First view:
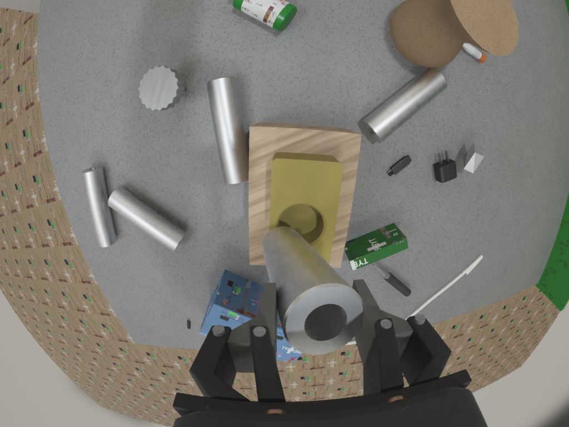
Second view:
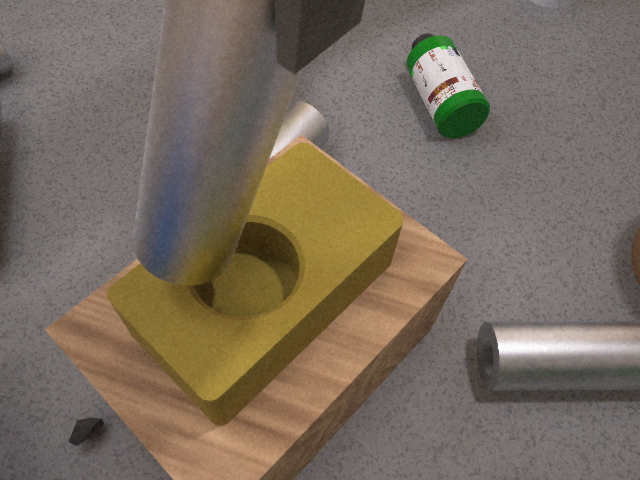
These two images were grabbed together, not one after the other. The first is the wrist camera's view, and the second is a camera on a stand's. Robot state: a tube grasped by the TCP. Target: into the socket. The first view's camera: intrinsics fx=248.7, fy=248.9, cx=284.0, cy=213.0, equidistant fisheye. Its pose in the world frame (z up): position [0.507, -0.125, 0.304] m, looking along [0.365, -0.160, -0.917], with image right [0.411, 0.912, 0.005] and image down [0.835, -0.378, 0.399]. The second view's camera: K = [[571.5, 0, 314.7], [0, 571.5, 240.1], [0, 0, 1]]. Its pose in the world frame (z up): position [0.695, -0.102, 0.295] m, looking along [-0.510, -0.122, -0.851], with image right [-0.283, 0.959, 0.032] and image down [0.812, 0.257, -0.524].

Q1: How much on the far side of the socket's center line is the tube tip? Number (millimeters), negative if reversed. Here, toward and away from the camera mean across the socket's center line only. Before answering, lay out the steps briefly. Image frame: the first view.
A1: The first view: tip at [282, 246], socket at [301, 226]
The second view: tip at [184, 243], socket at [245, 264]
Let g be the gap along the axis, d the offset away from the first view's camera, and s the offset to the right in the first view
s ≈ -17.1 mm
In the first view it looks 14.0 mm out along the axis: 0.45 g + 0.89 d + 0.08 s = 14.0
In the second view it looks 10.5 mm out along the axis: 0.49 g - 0.59 d - 0.64 s = 10.5
Solving: g = 12.4 mm, d = 11.0 mm
Answer: 11.0

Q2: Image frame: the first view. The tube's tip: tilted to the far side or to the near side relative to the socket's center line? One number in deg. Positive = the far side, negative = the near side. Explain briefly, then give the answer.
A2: Tip at [282, 246]
50 mm back along its center line: [293, 265]
If it were straight, that would be at [282, 284]
The difference has a component of 15.2 px to the near side
At about 1.18 px/mm, that's 15.2 / 1.18 = 12.9 mm
Its back end leans asin(12.9 / 50) = 15° that way, so its tip points to the far side
Answer: 15

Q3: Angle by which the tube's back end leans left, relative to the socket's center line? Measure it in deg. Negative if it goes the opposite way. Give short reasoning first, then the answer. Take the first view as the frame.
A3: Tip at [282, 246]
50 mm back along its center line: [293, 265]
If it were straight, that would be at [282, 284]
The difference has a component of 12.4 px right
At about 1.5 px/mm, that's 12.4 / 1.5 = 8.3 mm
Its back end leans asin(8.3 / 50) = 10° that way, so its tip points left
Answer: -10
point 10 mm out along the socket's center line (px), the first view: [302, 232]
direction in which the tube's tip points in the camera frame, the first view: [-0.15, -0.13, 0.98]
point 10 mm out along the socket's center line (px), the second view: [243, 250]
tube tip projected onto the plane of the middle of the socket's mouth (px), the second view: [190, 260]
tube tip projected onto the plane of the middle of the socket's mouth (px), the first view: [282, 239]

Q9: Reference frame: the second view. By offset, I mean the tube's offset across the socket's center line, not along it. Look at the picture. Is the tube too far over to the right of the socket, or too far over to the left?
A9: left

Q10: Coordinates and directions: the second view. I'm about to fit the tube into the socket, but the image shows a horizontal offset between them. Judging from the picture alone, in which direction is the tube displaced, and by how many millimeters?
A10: Left, 19.1 mm.
